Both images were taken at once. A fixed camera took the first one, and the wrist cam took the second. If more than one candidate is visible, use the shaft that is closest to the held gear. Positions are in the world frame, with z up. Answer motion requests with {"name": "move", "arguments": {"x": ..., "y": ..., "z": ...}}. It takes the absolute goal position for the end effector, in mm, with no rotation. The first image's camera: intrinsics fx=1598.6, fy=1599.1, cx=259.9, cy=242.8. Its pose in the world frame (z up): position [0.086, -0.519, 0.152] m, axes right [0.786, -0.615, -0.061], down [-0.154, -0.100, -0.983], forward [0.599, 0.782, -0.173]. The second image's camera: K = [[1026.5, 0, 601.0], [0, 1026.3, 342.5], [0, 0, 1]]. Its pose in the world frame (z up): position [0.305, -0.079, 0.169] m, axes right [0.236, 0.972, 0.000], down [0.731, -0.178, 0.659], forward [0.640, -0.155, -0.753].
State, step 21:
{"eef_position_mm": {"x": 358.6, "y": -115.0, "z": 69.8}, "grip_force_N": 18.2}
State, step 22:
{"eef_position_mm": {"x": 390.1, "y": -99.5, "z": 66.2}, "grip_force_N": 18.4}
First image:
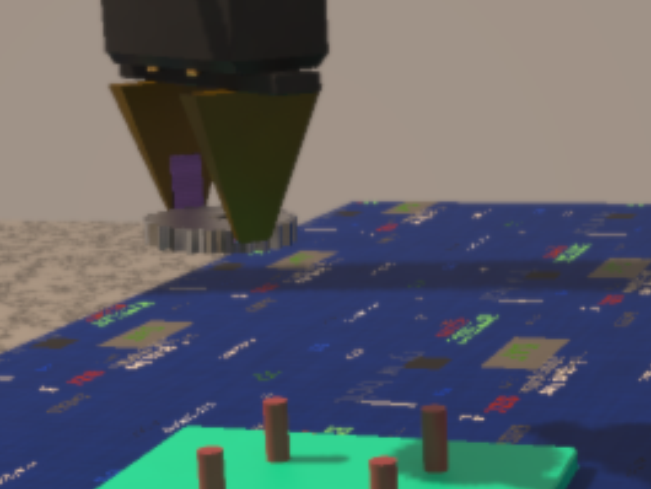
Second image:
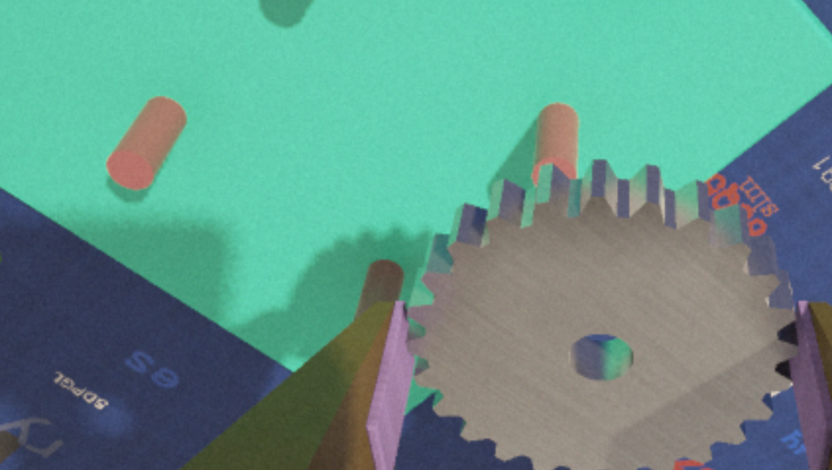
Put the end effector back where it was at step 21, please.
{"name": "move", "arguments": {"x": 358.6, "y": -115.0, "z": 69.8}}
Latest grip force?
18.4 N
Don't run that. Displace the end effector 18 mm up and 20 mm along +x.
{"name": "move", "arguments": {"x": 410.1, "y": -99.5, "z": 84.2}}
